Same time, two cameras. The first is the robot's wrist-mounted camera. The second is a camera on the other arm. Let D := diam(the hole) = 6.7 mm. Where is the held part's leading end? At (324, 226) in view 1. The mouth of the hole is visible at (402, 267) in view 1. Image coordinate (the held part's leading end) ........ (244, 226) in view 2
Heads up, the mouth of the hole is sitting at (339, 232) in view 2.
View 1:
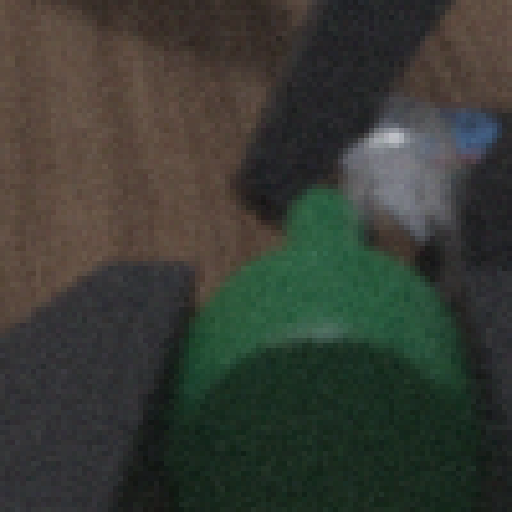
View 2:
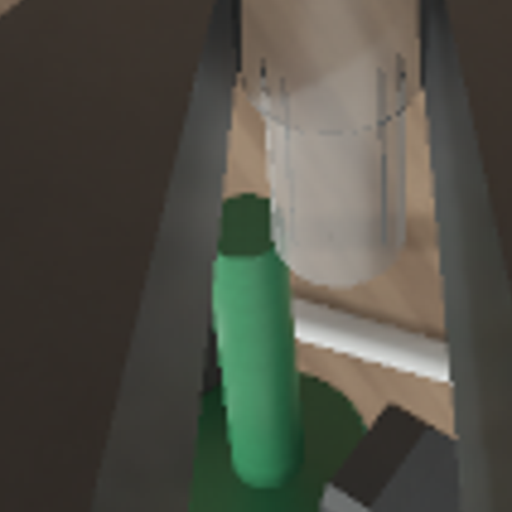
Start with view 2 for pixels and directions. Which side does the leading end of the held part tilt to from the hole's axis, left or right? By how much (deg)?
1° left

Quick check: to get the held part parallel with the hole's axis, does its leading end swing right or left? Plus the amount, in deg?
1° right

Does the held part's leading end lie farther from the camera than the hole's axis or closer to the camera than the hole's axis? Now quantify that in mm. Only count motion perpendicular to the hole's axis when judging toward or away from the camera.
1.4 mm farther

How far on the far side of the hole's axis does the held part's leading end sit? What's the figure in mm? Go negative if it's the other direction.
+1.4
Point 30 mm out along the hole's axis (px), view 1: (418, 436)
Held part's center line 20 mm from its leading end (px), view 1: (324, 322)
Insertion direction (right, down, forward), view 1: [-0.03, -0.25, 0.97]
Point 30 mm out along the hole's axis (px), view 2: (349, 472)
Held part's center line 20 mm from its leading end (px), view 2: (262, 394)
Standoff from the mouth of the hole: 0.2 mm
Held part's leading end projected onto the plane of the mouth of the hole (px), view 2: (244, 224)
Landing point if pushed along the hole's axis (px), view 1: (324, 225)

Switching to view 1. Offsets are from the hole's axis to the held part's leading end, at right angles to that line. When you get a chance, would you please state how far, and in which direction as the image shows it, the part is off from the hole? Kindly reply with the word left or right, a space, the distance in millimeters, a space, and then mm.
left 5.9 mm

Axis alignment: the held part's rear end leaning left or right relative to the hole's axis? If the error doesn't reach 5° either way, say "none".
none

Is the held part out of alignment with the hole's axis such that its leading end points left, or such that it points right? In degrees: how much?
1° left
